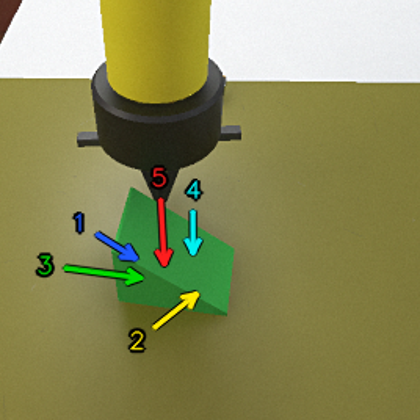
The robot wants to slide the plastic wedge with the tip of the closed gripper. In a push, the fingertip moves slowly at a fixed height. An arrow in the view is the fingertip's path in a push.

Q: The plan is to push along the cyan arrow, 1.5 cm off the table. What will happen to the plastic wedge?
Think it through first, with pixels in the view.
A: The push goes from (192, 211) to (193, 252).
In the view, it goes mostly down.
The center of mass is at (162, 257).
The push's line passes right of the center of mass.
Pushing down, right of the center of mass, turns it clockwise.
Answer: It slides, and turns clockwise by about 20° (seen from above).
